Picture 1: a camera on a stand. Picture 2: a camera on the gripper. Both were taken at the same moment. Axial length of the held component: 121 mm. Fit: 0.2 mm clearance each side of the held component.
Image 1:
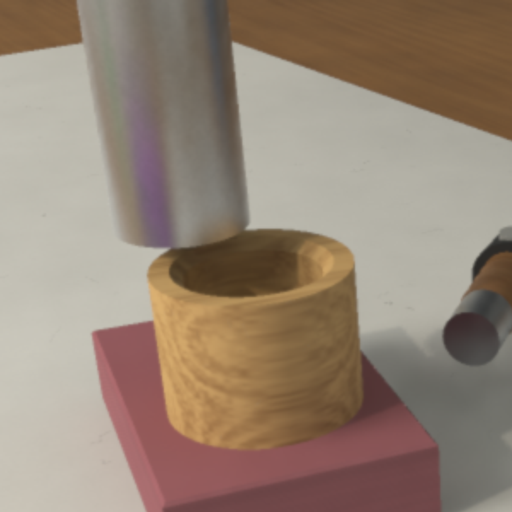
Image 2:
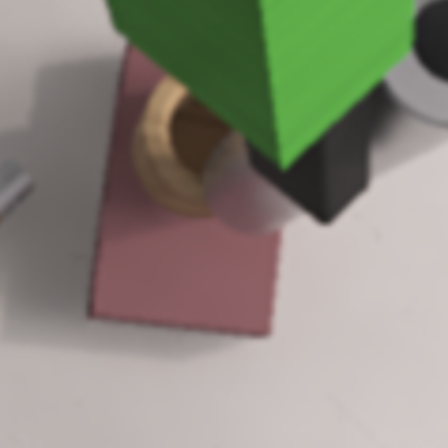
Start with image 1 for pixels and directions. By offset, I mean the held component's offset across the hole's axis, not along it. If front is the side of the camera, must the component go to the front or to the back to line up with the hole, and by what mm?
To the front, 10.9 mm.
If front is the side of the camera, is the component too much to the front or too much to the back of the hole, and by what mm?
Too much to the back, 10.9 mm.
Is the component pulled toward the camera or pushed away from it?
pushed
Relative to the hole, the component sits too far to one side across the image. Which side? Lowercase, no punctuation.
left
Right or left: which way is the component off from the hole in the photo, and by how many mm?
Left, 11.0 mm
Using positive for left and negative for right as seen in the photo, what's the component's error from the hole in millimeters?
+11.0 mm
